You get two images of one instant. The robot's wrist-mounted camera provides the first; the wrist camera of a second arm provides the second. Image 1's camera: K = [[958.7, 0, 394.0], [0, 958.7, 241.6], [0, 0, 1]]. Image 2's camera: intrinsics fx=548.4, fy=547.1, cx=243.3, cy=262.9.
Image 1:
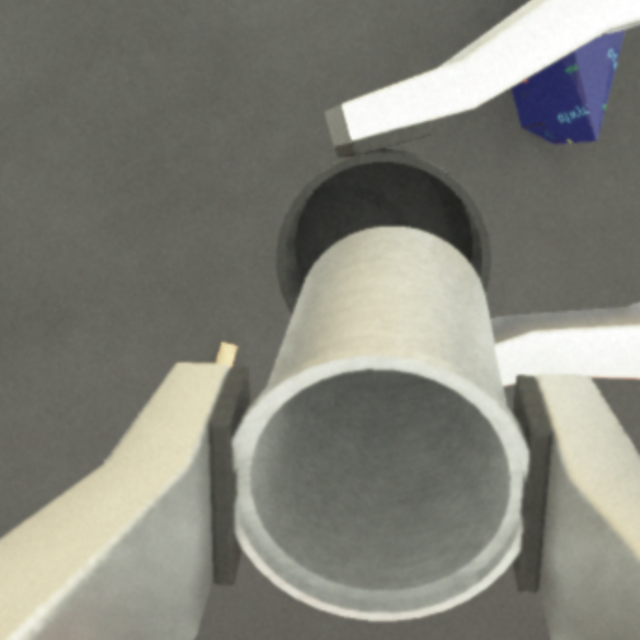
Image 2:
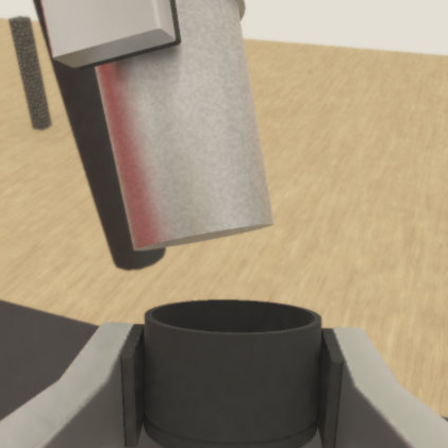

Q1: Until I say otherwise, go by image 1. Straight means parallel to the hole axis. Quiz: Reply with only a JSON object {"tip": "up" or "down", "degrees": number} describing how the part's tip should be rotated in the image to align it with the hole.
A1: {"tip": "down", "degrees": 13}

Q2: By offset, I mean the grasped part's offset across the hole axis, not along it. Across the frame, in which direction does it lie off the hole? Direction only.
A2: right

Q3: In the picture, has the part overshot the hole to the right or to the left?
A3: It has overshot to the right.

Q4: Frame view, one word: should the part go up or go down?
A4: up

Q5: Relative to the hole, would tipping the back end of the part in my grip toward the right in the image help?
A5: Yes

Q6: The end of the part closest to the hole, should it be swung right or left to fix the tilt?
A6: It should be swung left.

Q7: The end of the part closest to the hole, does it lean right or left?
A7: It leans right.
